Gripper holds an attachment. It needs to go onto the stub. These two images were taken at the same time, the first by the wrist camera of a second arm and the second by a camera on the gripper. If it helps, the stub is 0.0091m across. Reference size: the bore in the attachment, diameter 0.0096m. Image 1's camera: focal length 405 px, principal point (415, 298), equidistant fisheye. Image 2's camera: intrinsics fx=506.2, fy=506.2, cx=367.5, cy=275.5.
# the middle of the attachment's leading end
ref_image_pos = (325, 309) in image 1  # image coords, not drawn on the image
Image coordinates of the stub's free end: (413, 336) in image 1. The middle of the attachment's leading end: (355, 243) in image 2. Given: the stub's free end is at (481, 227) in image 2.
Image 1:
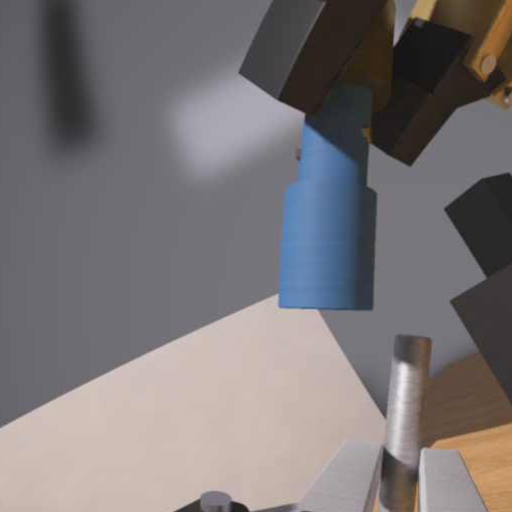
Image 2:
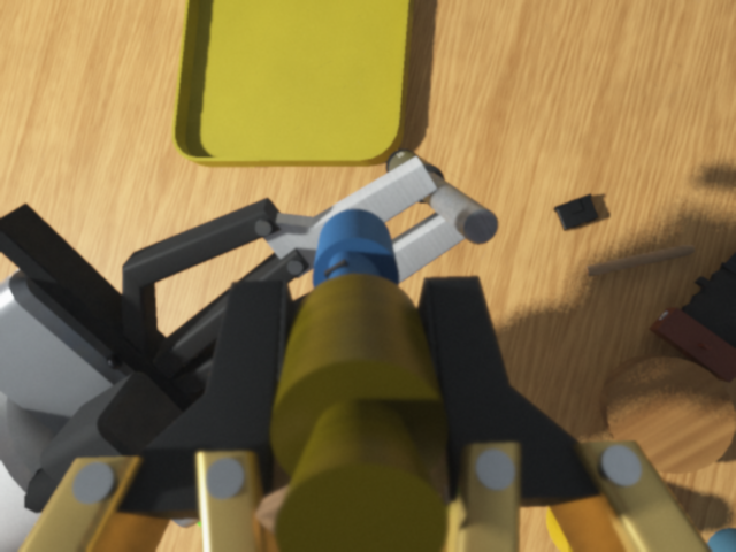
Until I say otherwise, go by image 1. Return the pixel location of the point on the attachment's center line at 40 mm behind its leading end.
(338, 104)
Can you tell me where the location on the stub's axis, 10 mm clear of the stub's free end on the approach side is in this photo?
(417, 295)
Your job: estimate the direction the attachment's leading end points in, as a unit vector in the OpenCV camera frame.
[-0.02, 1.00, -0.03]
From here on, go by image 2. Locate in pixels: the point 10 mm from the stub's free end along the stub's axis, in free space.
(498, 240)
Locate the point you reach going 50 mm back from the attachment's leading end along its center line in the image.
(357, 359)
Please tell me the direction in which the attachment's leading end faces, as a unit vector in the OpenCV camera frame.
[-0.03, -0.39, 0.92]
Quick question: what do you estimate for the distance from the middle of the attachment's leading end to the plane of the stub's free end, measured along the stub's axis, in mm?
1 mm
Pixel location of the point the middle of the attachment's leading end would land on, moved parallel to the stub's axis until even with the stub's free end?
(354, 241)
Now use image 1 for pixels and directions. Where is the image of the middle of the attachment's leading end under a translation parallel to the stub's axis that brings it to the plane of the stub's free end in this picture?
(324, 317)
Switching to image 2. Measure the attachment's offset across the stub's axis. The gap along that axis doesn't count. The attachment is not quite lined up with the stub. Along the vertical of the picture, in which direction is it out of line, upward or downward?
Downward
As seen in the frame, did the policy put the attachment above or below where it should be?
Below
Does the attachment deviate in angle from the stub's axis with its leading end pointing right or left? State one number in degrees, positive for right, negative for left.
+8
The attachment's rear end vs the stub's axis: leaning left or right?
Left
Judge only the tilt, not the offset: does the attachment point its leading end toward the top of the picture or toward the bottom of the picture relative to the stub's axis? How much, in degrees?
0°
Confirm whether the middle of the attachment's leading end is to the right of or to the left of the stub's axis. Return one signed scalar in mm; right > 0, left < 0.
-32
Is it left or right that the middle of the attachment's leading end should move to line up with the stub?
Right
